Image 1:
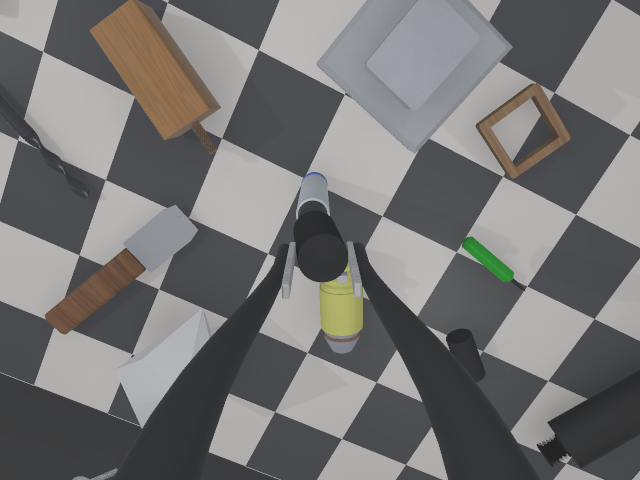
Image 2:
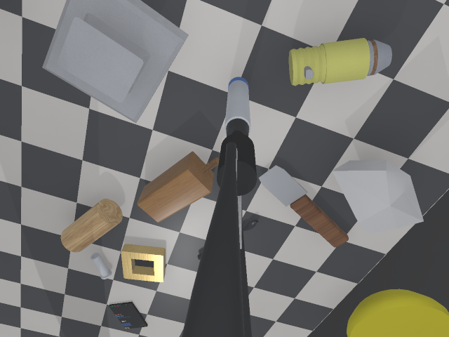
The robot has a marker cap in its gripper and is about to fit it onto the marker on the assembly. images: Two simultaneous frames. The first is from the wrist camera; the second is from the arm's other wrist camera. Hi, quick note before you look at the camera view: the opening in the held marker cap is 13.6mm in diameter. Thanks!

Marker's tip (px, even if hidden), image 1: [312, 223]
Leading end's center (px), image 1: [314, 231]
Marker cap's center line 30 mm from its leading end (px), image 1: [323, 258]
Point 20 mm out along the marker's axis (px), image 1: [311, 238]
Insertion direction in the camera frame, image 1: [0.00, -0.30, 0.95]
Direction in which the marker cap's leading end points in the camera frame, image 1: [-0.10, -0.31, 0.95]
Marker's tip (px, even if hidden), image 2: [237, 140]
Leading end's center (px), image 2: [237, 148]
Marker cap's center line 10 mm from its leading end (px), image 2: [237, 157]
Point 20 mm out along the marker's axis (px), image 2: [237, 161]
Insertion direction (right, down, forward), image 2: [0.04, -0.55, 0.84]
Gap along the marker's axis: 10 mm
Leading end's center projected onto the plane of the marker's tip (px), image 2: [237, 139]
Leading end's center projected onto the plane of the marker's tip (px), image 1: [314, 224]

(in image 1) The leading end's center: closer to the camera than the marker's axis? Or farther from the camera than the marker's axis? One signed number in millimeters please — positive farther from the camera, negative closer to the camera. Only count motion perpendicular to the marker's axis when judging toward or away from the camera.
0

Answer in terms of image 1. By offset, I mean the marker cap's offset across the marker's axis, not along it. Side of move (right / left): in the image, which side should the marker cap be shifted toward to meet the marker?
Left

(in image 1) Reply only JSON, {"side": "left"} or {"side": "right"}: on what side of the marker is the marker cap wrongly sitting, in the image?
{"side": "right"}
